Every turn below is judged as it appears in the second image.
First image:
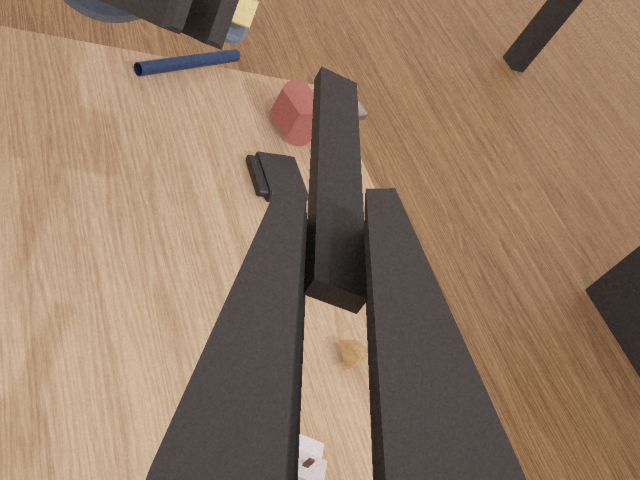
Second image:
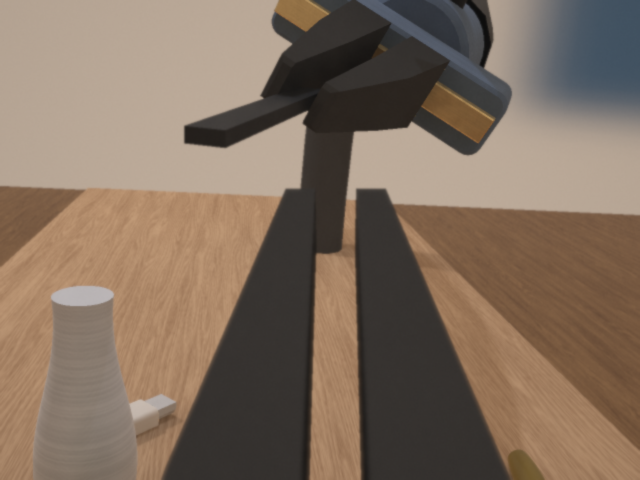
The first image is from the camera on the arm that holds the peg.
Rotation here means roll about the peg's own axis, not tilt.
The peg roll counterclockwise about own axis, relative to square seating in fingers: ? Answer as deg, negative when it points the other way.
27.5
